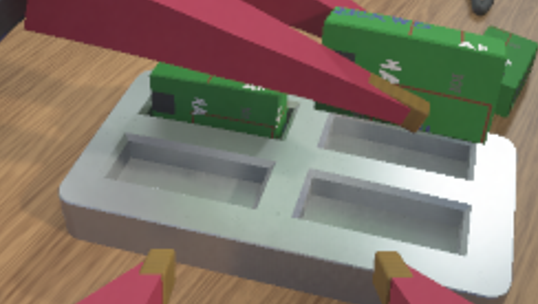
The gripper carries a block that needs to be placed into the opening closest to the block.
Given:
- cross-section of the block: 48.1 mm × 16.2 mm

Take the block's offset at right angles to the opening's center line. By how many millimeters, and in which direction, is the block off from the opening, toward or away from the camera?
3.9 mm toward the camera

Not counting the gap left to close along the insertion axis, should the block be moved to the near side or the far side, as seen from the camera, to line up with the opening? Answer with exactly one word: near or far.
far

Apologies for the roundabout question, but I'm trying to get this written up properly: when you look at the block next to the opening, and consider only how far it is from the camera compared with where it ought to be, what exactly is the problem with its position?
It's too close to the camera

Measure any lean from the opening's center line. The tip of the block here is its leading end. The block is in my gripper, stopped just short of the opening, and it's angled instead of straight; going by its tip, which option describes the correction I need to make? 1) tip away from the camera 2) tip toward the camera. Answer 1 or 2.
1
